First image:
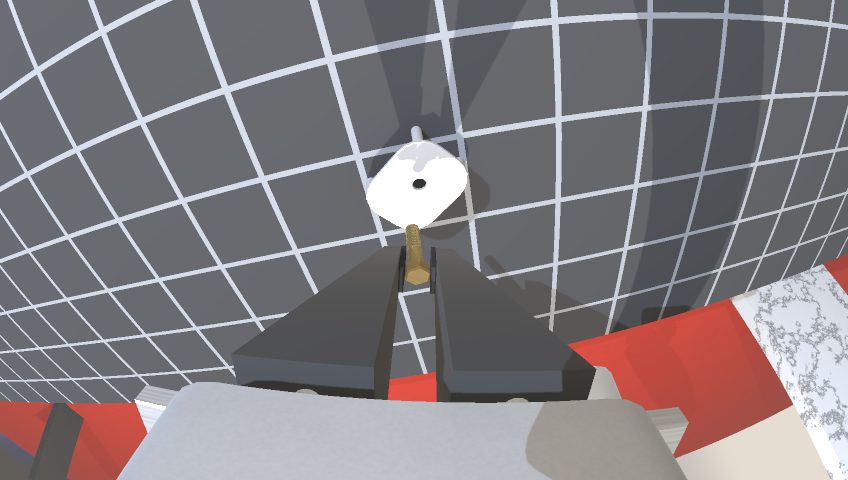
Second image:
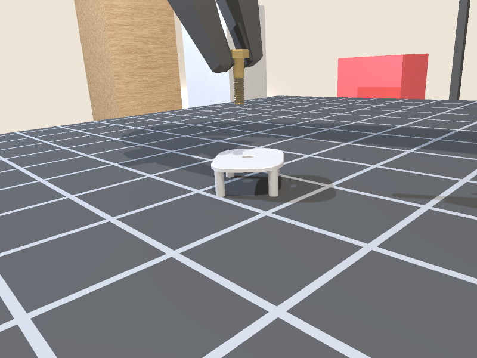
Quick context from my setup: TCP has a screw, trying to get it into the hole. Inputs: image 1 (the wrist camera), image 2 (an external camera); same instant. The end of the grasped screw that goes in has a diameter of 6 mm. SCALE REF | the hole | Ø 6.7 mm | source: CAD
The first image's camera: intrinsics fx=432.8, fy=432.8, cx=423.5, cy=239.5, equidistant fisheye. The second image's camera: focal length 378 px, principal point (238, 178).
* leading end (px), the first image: (412, 228)
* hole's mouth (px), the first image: (419, 184)
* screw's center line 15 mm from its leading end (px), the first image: (415, 253)
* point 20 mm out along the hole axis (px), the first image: (423, 209)
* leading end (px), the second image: (239, 103)
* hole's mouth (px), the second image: (248, 156)
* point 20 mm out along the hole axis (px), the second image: (246, 121)
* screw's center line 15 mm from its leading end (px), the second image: (238, 74)
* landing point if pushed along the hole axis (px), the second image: (241, 158)
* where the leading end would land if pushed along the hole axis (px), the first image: (407, 189)
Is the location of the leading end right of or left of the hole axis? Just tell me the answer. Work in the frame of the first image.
left
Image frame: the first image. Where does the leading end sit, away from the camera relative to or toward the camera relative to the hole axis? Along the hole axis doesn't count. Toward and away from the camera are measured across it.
away
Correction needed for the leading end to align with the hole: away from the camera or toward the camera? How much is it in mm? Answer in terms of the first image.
toward, 1.6 mm
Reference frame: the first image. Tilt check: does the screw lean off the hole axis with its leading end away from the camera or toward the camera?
toward
